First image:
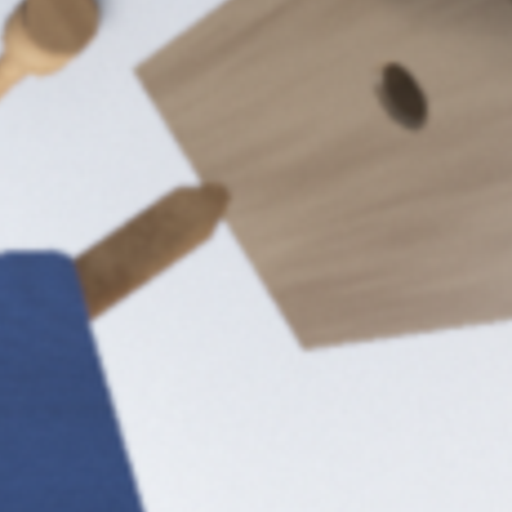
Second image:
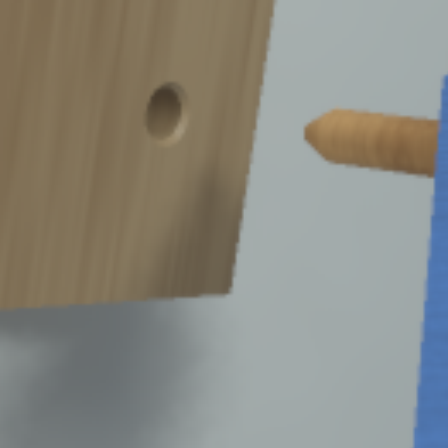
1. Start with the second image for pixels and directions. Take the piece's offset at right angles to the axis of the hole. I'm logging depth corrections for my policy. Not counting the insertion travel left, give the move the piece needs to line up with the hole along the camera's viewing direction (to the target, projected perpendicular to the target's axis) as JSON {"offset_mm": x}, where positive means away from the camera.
{"offset_mm": -1.1}
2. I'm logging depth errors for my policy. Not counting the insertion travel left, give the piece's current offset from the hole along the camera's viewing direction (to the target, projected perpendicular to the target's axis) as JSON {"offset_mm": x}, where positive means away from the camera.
{"offset_mm": 1.1}
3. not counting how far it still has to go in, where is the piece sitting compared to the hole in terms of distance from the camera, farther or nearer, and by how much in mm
farther, 1.1 mm
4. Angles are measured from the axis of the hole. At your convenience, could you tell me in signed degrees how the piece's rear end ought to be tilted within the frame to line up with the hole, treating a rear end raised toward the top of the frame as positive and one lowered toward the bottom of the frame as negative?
-3°
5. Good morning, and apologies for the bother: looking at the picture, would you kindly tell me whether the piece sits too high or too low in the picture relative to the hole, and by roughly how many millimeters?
Too high, by 1.0 mm
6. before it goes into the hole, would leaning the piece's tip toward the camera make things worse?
no
